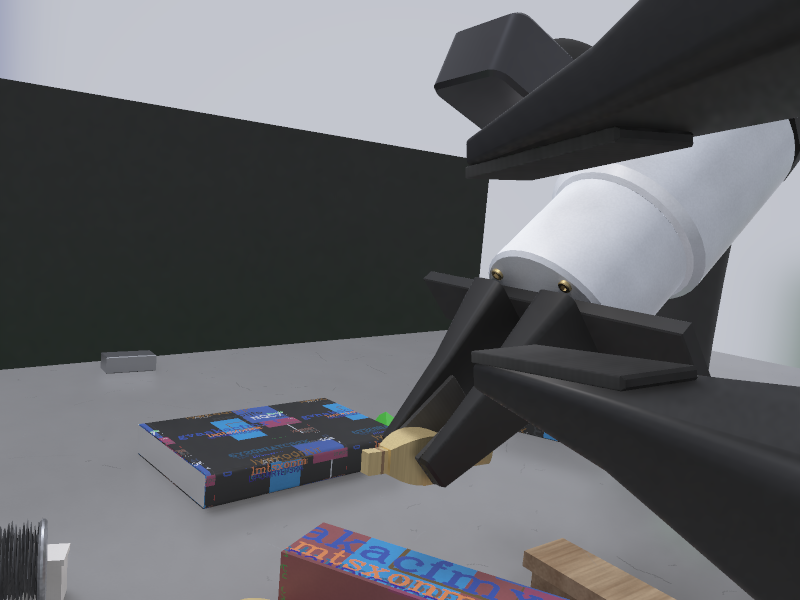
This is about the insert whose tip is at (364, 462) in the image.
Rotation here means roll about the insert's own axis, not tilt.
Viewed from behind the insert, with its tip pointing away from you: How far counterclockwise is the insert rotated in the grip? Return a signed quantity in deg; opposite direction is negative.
-4
